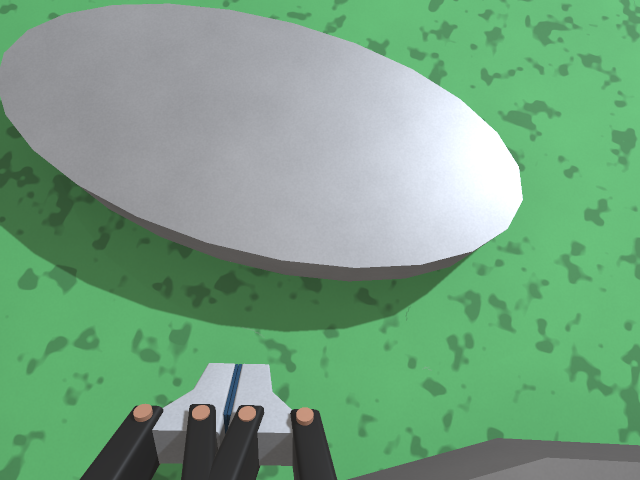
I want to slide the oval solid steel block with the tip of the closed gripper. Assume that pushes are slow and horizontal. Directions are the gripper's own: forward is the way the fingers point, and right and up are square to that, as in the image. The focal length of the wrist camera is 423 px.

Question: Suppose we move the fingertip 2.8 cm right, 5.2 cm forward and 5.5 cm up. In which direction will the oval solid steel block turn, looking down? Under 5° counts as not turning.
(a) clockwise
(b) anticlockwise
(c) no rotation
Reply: b
